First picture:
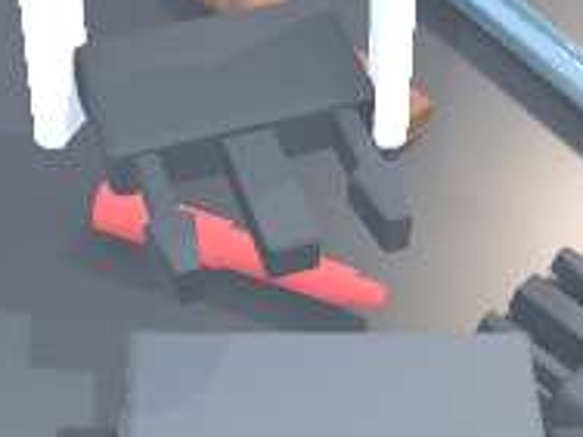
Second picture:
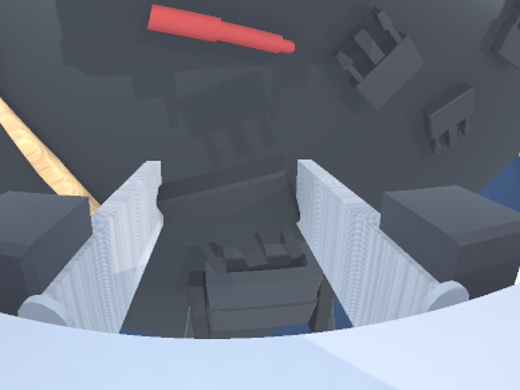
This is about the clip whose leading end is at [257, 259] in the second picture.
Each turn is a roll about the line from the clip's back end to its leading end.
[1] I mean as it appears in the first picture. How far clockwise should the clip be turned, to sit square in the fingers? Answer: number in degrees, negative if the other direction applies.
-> 0

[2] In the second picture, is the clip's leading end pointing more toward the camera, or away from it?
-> Away
